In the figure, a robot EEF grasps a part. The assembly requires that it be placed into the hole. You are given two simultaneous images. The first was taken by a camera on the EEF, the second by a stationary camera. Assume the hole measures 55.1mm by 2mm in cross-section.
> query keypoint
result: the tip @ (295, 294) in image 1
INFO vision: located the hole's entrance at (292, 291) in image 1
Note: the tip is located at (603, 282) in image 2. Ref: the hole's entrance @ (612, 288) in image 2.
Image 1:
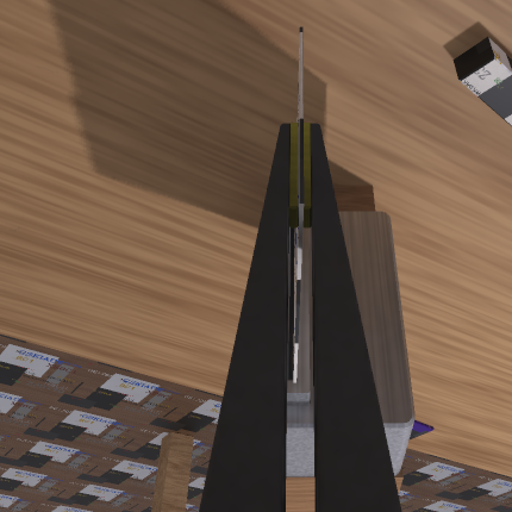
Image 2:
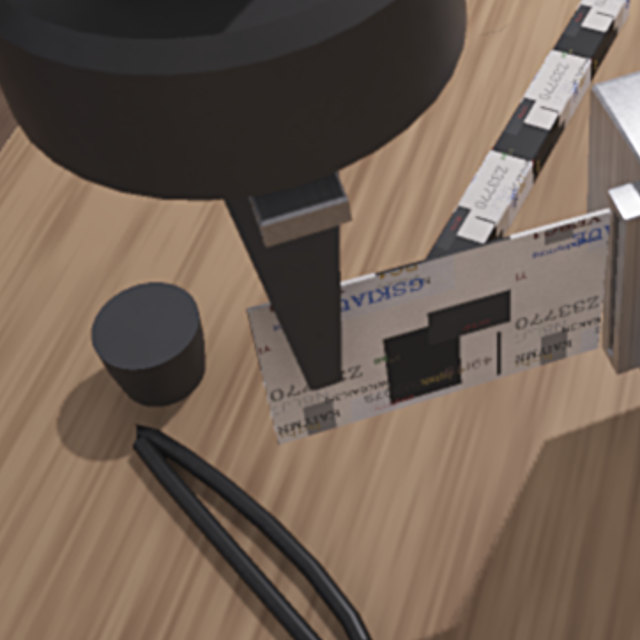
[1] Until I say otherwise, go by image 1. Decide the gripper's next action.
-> Swing the part's back end 2 deg further from the camera, pivoting on its tip. Shift the part 0.9 mm to the left and 2.4 mm further from the camera. Then guide it straight in.
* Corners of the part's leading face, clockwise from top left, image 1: (294, 224), (297, 224), (296, 377), (293, 377)
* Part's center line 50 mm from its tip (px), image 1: (298, 199)
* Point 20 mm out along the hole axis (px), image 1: (292, 255)
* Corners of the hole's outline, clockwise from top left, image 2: (614, 214), (618, 220), (611, 354), (608, 348)
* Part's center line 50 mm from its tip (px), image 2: (411, 338)
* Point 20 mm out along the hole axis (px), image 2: (538, 313)
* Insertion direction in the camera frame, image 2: [0.93, -0.28, 0.23]
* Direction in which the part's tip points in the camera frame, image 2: [0.94, -0.25, 0.24]
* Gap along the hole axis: 2.1 mm
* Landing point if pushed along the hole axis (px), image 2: (611, 279)
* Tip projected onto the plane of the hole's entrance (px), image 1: (295, 298)
